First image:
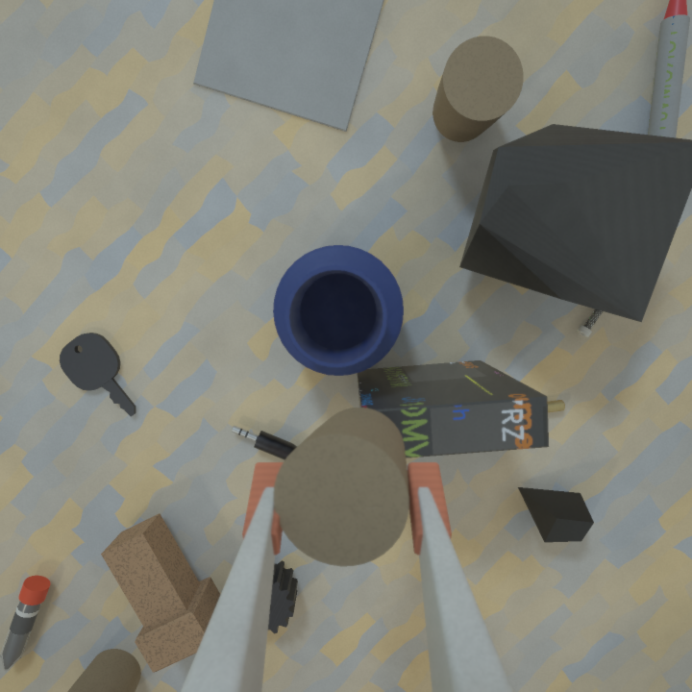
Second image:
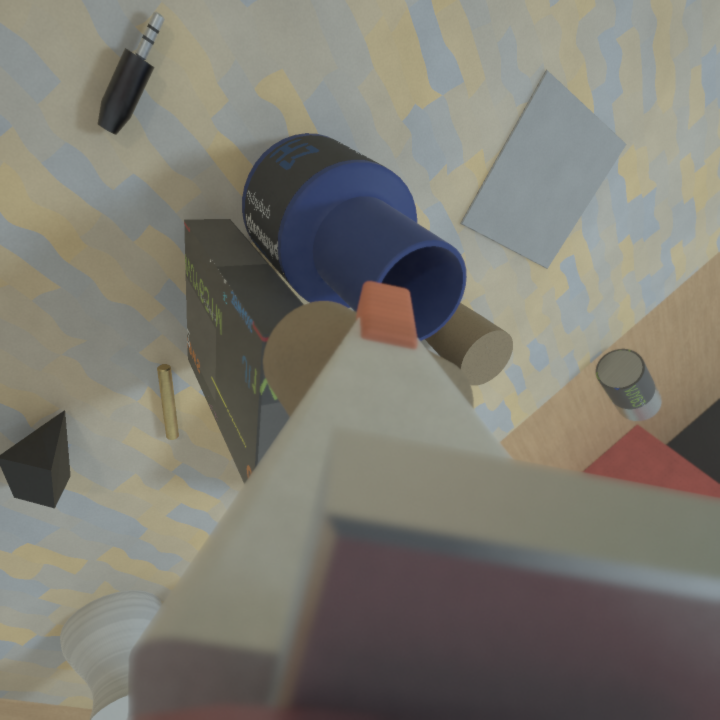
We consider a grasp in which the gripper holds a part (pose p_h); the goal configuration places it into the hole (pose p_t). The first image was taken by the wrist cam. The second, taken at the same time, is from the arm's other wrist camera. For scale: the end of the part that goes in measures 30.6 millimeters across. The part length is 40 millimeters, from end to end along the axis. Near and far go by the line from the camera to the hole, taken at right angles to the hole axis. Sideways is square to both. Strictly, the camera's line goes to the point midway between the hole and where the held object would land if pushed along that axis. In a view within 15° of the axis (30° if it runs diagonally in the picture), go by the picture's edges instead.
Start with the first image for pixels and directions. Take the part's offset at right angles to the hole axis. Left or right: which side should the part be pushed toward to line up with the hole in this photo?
left
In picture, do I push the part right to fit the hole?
No
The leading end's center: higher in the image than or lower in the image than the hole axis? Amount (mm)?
41 mm lower
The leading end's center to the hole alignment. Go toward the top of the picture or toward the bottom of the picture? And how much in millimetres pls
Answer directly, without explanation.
41 mm up
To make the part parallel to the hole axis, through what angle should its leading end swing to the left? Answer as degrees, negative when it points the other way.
8.2
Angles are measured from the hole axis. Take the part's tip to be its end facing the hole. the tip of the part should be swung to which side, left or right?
left
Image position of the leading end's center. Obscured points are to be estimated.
x=360, y=451
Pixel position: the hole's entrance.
x=336, y=317
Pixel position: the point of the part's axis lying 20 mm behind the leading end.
x=351, y=472
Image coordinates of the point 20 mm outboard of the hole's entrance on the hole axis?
x=334, y=321
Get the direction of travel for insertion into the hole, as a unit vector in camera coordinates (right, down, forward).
[0.00, -0.12, 0.99]
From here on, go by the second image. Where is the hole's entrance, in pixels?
x=420, y=295
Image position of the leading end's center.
x=316, y=354
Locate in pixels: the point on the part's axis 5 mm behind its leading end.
x=325, y=362
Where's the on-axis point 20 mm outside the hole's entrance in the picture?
x=459, y=327
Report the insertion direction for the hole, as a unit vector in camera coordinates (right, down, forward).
[-0.46, -0.53, 0.71]
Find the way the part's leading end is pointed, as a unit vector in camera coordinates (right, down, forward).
[-0.50, -0.40, 0.77]
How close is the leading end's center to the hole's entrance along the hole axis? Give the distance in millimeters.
17 mm
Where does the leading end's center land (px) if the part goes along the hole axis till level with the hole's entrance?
x=291, y=322
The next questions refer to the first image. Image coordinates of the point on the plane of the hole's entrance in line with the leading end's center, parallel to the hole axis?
x=358, y=435
